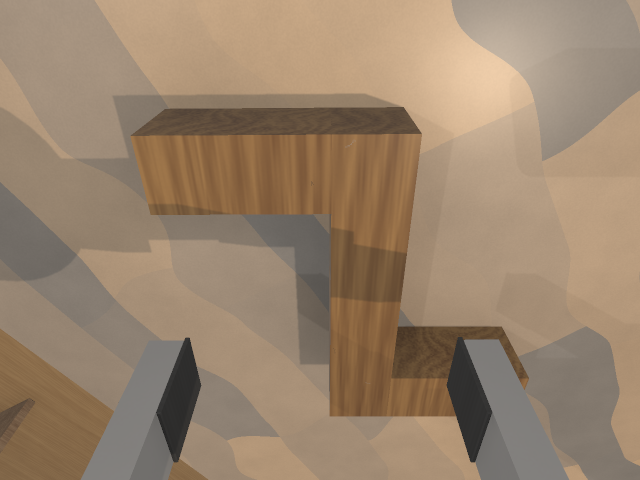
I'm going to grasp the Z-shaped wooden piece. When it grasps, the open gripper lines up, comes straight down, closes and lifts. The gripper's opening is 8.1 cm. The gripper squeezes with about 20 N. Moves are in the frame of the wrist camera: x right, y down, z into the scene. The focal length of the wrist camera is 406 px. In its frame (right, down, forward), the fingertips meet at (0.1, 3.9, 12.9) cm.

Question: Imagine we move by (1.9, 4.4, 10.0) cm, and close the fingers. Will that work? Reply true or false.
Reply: false

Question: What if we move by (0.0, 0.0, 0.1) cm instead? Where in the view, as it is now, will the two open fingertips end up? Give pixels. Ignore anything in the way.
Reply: (196, 361) and (450, 360)

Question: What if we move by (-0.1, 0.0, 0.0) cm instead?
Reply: (192, 362) and (447, 361)

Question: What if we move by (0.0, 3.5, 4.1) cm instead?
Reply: (226, 416) and (419, 416)

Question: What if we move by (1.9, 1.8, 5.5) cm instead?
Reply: (273, 366) and (453, 366)
